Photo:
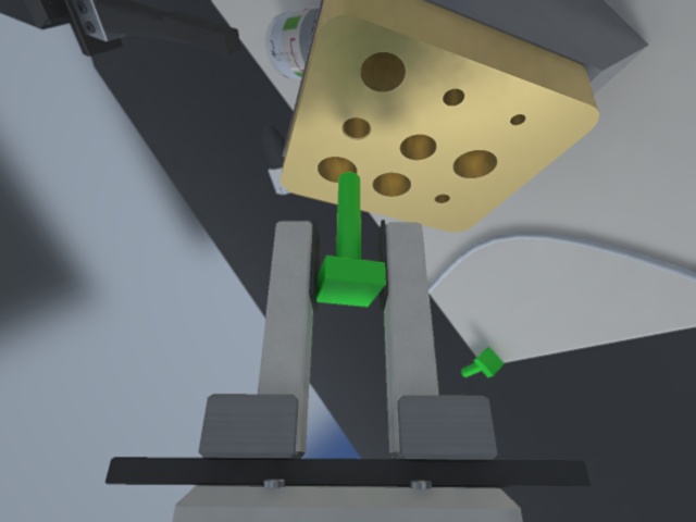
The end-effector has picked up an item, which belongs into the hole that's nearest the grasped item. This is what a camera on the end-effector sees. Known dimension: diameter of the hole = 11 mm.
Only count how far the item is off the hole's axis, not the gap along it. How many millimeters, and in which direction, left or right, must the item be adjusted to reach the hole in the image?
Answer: 1 mm, right

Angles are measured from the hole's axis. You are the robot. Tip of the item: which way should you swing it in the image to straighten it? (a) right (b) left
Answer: a
